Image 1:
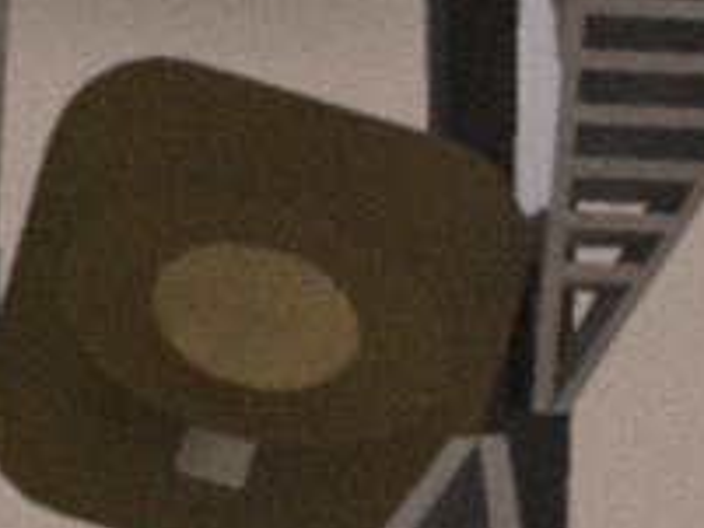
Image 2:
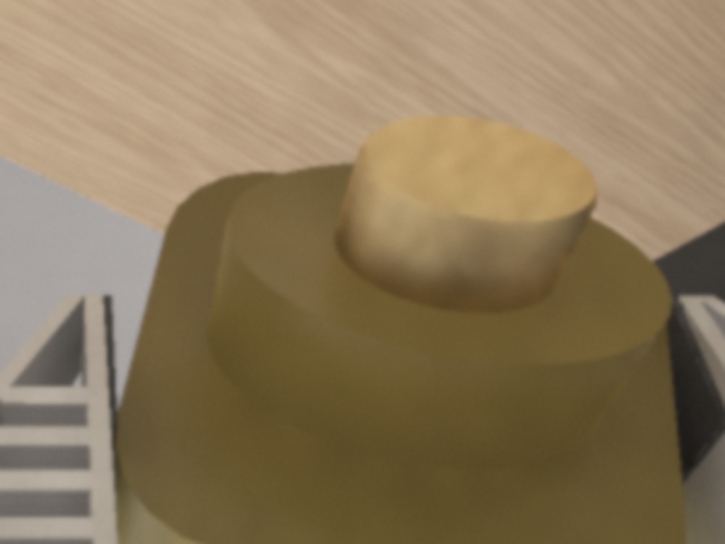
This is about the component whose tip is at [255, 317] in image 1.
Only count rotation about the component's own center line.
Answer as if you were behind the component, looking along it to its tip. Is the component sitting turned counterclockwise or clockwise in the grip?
Counterclockwise

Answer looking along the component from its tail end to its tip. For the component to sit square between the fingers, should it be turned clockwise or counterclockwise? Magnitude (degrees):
Clockwise, 14 degrees
